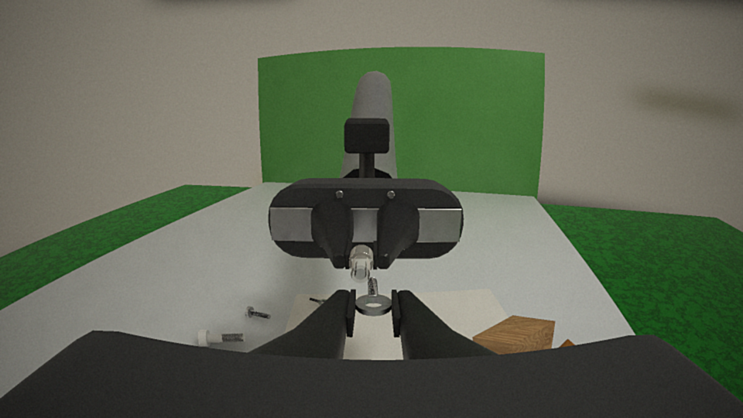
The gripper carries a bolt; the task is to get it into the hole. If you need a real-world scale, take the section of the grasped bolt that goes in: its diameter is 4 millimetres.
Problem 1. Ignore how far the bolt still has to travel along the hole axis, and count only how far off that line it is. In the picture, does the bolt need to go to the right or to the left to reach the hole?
It needs to go to the left.
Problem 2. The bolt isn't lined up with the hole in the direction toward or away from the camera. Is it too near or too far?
Too far
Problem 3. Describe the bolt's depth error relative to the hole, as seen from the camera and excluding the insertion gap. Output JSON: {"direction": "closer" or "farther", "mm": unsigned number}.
{"direction": "farther", "mm": 3}
